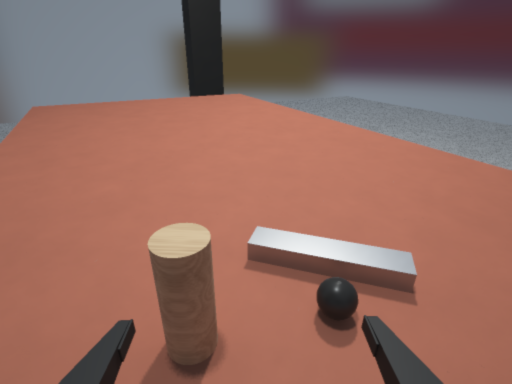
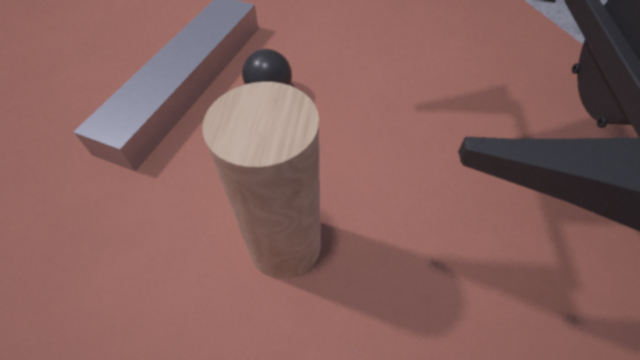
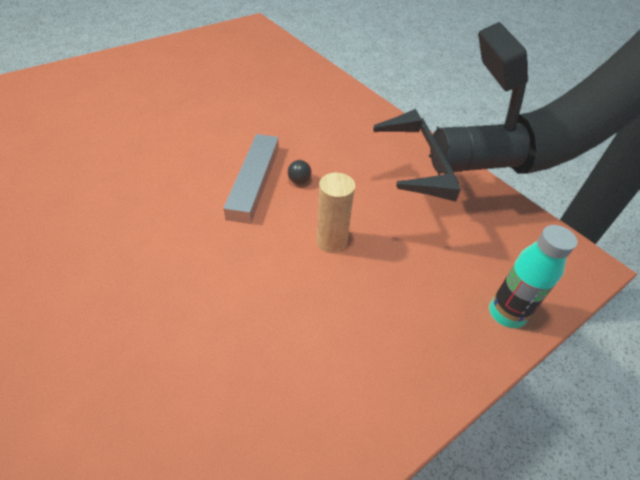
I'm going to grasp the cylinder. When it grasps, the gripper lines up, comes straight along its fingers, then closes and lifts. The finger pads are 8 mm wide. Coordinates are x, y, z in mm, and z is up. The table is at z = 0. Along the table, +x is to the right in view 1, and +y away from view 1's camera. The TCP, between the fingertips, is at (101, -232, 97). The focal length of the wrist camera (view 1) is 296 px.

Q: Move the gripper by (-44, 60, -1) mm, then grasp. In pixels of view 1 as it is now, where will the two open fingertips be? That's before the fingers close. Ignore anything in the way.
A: (100, 245) and (262, 243)

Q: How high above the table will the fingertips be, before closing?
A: 96 mm

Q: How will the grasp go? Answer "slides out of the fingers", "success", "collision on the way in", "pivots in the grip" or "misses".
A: success

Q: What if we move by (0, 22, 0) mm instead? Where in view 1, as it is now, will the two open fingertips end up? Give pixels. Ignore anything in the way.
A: (151, 288) and (349, 285)

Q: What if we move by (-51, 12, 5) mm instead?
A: (35, 294) and (250, 291)
